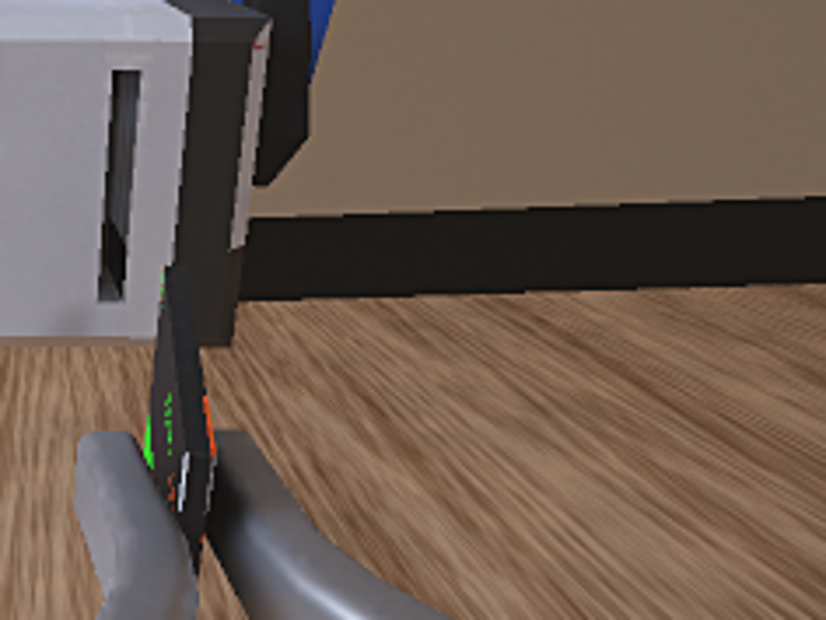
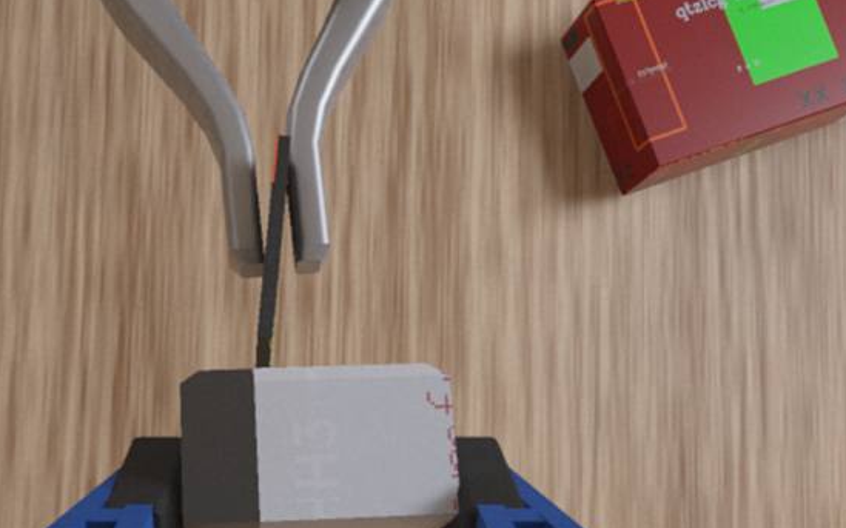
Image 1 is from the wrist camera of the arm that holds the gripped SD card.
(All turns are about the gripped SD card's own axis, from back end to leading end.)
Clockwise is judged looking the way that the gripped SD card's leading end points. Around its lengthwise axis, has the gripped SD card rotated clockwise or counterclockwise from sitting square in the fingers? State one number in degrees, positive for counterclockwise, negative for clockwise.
1
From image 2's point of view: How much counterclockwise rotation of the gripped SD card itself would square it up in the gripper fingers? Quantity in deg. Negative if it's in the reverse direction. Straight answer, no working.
1
